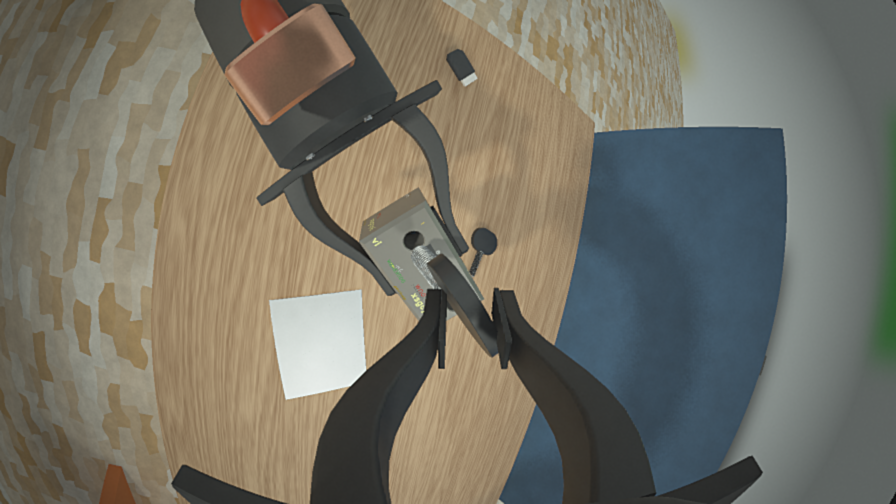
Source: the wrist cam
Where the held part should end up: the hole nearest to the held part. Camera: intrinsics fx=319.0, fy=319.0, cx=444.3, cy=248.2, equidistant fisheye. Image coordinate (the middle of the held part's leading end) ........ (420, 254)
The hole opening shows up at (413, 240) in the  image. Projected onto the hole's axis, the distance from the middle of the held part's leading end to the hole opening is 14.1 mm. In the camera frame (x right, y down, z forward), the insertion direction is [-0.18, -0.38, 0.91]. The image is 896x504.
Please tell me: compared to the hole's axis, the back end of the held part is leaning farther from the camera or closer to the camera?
Farther
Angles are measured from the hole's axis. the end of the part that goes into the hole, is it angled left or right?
left
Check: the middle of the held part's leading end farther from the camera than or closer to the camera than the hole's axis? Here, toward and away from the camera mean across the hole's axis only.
Farther
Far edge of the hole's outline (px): (416, 250)
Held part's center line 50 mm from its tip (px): (468, 310)
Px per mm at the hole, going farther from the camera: 1.8
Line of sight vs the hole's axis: 22°
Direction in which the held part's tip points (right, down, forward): [-0.40, -0.37, 0.84]
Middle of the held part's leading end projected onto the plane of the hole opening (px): (417, 243)
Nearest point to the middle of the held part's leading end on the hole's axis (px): (416, 251)
